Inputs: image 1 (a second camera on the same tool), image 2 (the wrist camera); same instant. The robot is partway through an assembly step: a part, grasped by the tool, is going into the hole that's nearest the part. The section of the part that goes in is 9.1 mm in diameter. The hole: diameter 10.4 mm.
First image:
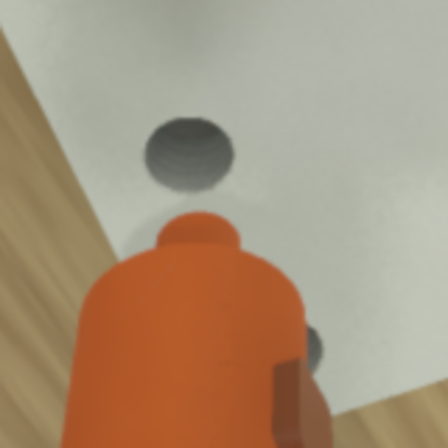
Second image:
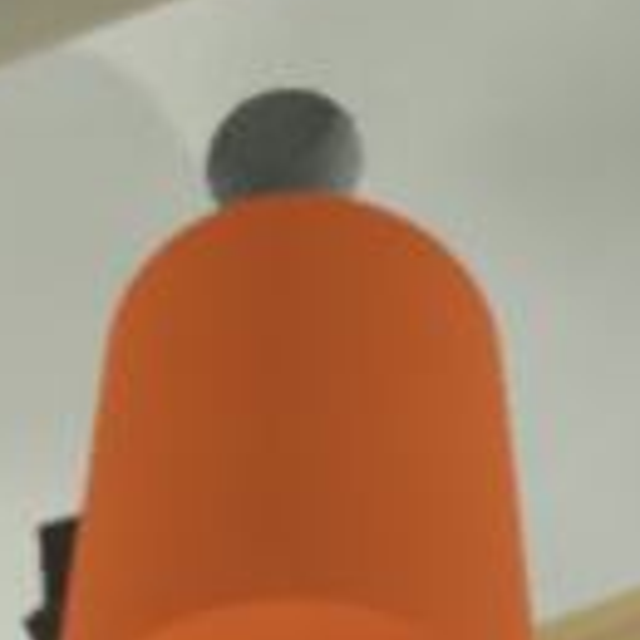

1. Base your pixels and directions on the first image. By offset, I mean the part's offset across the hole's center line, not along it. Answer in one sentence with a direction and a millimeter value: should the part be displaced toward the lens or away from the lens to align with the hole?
It should be displaced 1 mm toward the lens.

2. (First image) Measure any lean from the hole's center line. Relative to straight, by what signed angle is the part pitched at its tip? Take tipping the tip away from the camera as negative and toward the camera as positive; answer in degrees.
+9°

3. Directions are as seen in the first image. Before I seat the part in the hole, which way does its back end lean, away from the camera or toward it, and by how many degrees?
Away from the camera, by 9 degrees.

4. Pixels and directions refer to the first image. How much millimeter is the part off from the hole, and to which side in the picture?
2 mm to the right

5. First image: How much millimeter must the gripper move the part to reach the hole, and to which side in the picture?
2 mm to the left

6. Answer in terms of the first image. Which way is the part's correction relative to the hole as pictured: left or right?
Left
